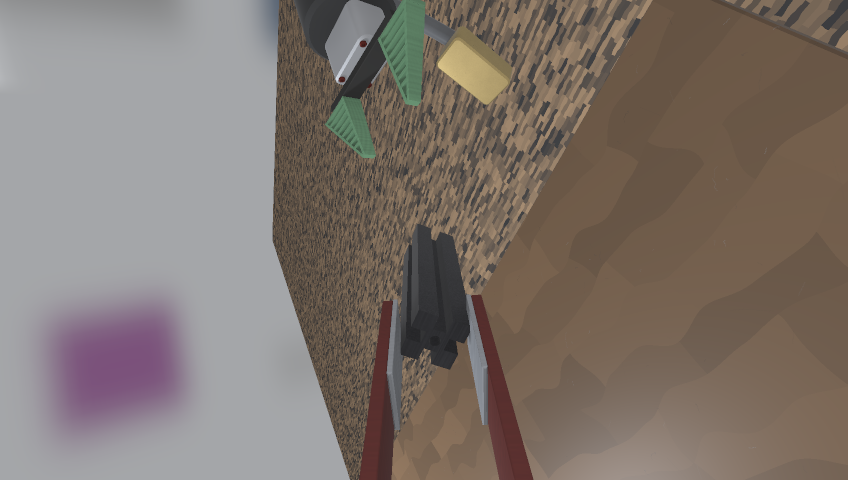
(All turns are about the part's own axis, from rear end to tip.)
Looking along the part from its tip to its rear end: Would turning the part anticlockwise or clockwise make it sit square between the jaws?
clockwise
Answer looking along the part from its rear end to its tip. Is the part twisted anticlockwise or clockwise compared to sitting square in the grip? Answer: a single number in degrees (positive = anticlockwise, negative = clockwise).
-26
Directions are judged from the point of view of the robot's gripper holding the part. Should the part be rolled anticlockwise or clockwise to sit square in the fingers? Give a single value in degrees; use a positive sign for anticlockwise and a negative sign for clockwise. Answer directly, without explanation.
26
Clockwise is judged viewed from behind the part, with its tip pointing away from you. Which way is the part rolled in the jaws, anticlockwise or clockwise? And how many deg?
26° clockwise
